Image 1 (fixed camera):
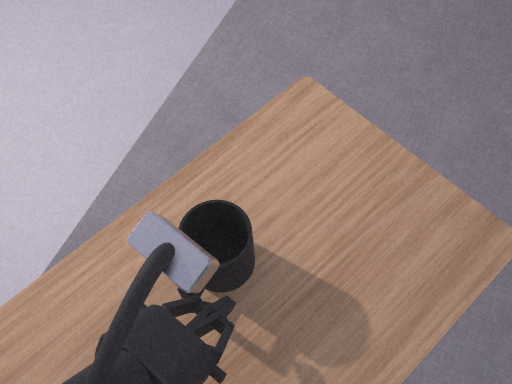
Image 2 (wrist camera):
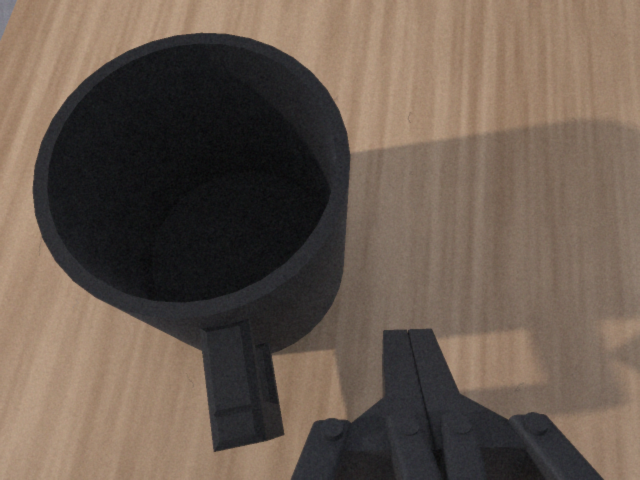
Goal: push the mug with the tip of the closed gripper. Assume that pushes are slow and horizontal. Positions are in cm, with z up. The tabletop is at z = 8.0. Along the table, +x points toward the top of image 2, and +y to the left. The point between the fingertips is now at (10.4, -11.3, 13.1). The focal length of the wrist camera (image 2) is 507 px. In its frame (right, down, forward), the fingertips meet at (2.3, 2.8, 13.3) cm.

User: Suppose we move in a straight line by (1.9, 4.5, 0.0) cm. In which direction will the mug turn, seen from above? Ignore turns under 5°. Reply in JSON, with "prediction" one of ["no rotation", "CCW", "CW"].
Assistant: {"prediction": "CW"}

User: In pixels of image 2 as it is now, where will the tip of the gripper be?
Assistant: (238, 277)

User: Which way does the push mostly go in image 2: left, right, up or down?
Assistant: left

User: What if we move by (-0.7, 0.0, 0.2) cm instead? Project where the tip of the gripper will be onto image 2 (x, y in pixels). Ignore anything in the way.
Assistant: (409, 375)

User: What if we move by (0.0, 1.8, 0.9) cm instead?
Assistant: (339, 342)

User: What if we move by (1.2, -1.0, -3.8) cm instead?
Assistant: (420, 326)

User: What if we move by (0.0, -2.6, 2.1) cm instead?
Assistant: (535, 333)
